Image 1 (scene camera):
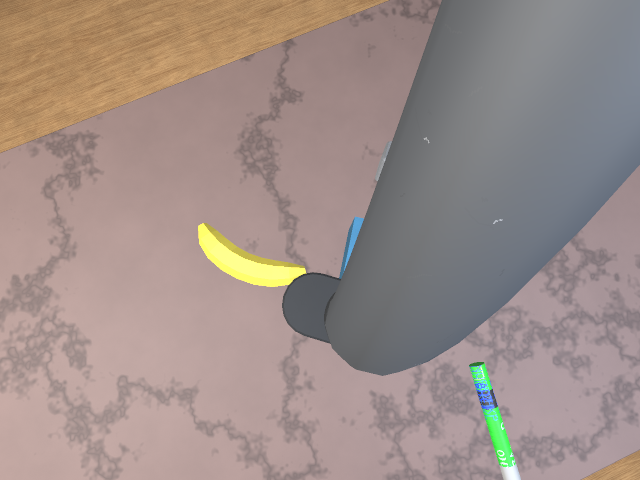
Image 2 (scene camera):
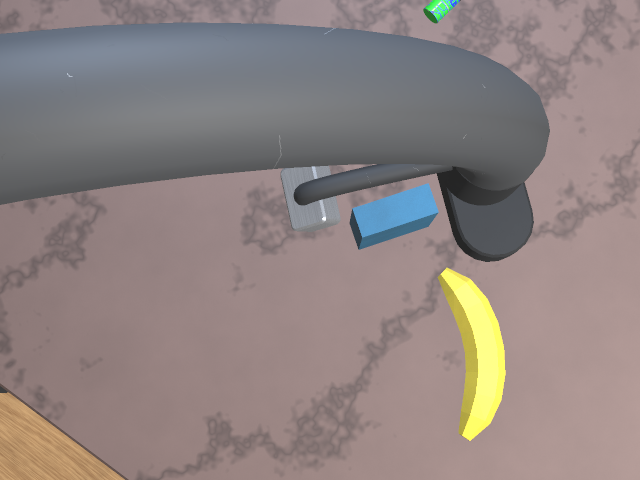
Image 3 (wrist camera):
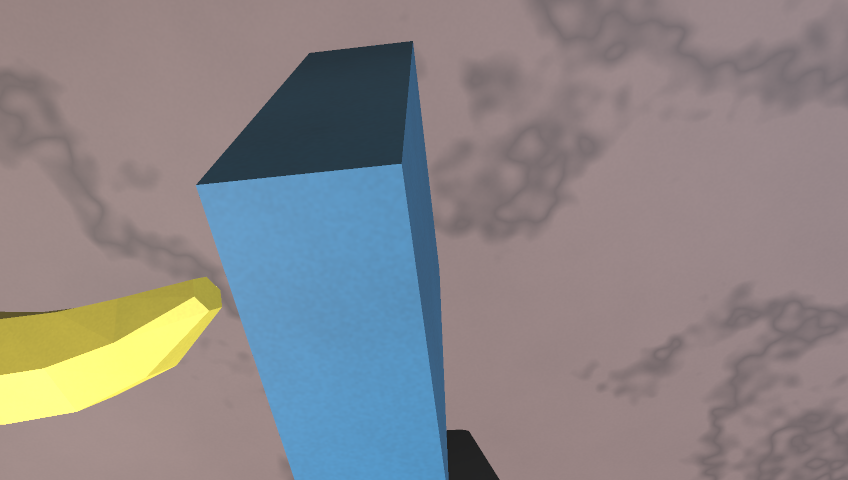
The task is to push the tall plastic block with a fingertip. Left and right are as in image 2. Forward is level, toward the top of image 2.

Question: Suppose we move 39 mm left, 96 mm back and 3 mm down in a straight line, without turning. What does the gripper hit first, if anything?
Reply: The tall plastic block
